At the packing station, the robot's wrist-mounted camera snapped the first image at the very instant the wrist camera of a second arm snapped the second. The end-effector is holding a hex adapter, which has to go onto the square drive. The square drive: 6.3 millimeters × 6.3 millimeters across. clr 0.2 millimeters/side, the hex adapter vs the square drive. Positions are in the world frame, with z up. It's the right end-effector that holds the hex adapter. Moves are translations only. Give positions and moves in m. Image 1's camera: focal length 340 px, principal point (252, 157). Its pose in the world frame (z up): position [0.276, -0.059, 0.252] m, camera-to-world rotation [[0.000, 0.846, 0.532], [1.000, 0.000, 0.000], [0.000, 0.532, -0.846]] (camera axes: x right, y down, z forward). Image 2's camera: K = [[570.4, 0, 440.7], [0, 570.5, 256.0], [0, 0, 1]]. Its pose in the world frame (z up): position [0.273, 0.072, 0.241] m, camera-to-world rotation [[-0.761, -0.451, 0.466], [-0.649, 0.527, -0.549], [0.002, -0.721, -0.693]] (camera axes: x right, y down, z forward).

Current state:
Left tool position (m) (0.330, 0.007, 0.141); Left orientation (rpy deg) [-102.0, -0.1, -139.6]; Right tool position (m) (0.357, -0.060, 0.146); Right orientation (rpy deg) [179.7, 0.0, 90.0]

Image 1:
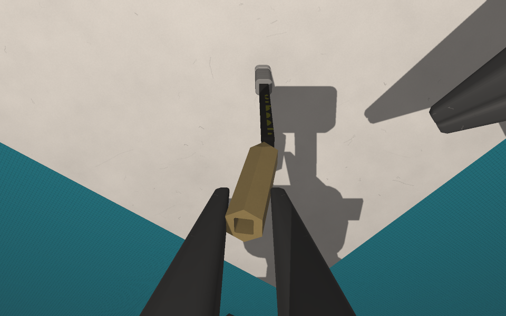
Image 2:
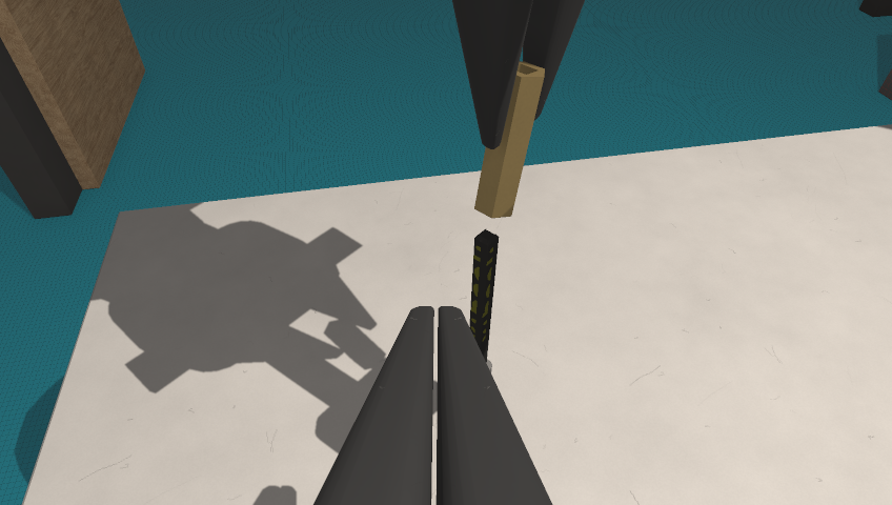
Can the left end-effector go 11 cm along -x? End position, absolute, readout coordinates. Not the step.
(0.220, 0.007, 0.141)

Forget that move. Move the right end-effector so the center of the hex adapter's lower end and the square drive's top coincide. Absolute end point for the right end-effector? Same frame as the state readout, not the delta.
(0.357, -0.058, 0.135)
